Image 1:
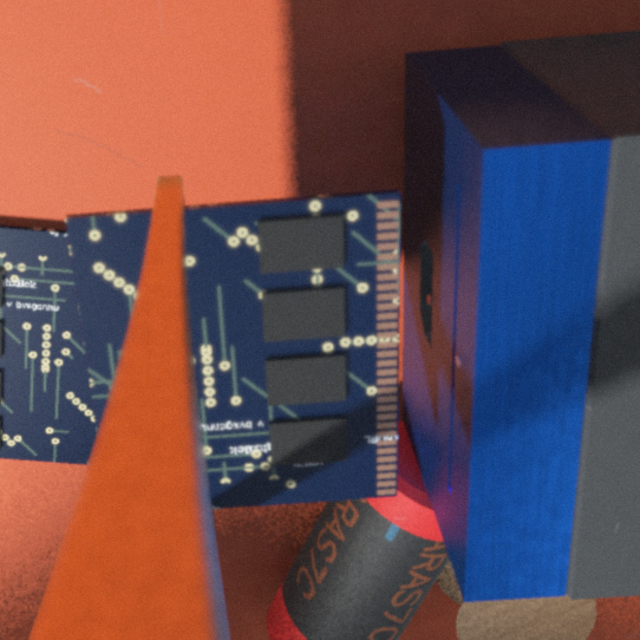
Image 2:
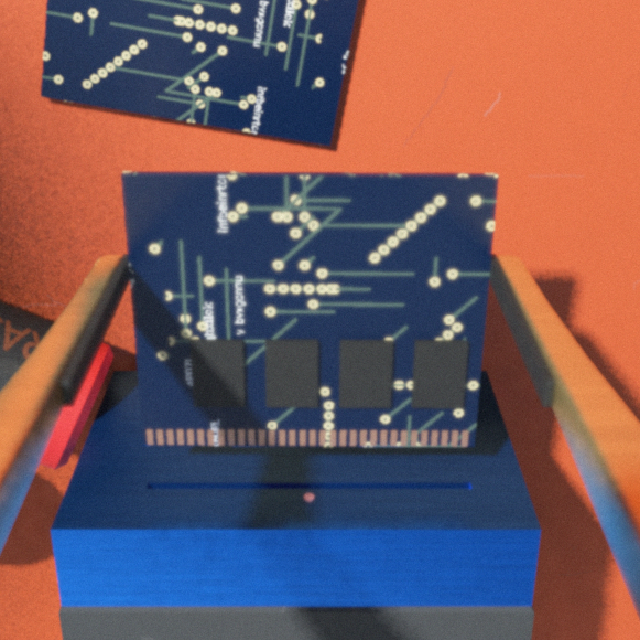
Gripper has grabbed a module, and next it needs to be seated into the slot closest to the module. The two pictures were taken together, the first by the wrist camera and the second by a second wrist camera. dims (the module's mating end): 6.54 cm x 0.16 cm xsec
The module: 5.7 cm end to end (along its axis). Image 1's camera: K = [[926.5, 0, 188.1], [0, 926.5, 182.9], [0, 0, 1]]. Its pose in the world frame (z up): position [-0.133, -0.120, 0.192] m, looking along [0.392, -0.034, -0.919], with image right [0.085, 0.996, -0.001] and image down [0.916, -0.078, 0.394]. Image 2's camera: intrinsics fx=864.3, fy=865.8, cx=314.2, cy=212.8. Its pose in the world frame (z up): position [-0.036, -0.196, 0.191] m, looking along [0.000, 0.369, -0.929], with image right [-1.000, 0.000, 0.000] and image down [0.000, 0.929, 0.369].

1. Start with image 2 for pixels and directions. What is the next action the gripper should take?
It's lined up and straight, so slide it straight in.
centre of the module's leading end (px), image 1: (398, 353)
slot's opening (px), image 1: (454, 349)
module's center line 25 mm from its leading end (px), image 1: (262, 363)
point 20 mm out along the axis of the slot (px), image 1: (344, 357)
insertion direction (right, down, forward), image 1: [1.00, -0.08, -0.03]
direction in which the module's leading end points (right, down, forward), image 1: [1.00, -0.08, -0.02]
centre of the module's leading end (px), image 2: (309, 444)
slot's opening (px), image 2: (309, 485)
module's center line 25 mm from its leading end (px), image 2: (309, 334)
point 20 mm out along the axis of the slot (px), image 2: (308, 402)
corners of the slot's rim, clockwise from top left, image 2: (152, 482), (466, 482), (467, 489), (150, 489)
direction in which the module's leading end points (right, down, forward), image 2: [-0.01, 0.93, 0.38]
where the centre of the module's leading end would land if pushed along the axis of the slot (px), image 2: (309, 486)
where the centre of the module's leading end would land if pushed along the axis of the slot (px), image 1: (454, 349)
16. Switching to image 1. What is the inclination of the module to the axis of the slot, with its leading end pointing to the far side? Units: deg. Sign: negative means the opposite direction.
+1
